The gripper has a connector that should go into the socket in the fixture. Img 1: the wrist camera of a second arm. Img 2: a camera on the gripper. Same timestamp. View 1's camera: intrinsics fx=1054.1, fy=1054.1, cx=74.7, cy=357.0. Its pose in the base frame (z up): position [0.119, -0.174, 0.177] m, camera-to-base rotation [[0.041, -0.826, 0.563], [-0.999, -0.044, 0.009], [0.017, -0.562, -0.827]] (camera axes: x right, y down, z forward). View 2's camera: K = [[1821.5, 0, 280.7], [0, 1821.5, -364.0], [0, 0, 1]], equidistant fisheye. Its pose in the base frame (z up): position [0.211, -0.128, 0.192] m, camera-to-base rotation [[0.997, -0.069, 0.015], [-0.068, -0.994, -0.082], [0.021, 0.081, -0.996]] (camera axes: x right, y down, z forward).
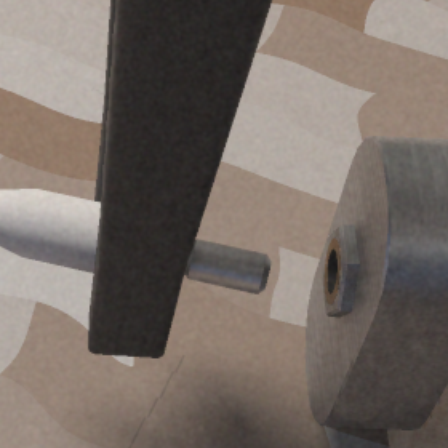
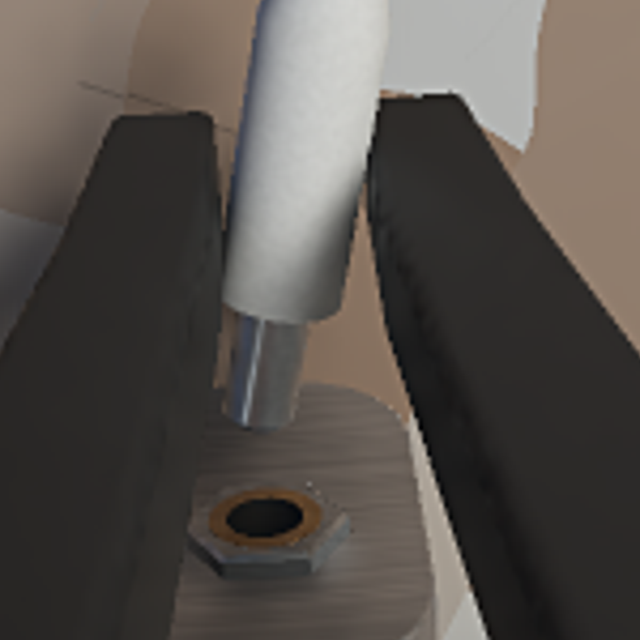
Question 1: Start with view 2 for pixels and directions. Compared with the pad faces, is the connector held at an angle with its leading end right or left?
left
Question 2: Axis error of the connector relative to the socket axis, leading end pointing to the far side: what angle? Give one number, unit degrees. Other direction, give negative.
1
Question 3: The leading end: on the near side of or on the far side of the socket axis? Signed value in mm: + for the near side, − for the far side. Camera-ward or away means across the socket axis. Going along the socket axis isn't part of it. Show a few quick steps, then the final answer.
View 2: leading end at (256, 420), socket at (265, 517)
View 1: leading end at (268, 275), socket at (332, 271)
Let g be the gap along the axis, d the offset away from view 2's camera, and s the offset to the right in view 2
s ≈ 0.0 mm
In view 2 it looks 7.6 mm out along the axis: 0.84 g + 0.53 d = 7.6
In view 1 it looks 0.9 mm across the axis (down is positive): 0.66 d - 0.75 s = 0.9
Solving: g = 8.2 mm, d = 1.4 mm
=> -1.4
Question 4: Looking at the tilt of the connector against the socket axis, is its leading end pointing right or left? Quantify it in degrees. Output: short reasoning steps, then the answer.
Leading end at (256, 420)
30 mm back along its center line: (318, 55)
If it were straight, that would be at (226, 50)
The difference has a component of 91.3 px right
At about 14.19 px/mm, that's 91.3 / 14.19 = 6.4 mm
Its back end leans asin(6.4 / 30) = 12° that way, so its leading end points left
=> left, 12 deg
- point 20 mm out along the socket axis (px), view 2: (245, 289)
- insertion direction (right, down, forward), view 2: [0.07, 0.99, 0.08]
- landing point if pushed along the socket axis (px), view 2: (264, 508)
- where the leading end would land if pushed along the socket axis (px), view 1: (330, 278)
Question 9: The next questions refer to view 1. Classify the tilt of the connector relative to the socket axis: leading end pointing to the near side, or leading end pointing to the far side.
near side
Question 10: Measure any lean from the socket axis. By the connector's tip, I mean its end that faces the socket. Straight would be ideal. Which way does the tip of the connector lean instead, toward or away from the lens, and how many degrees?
Toward the lens, 7°
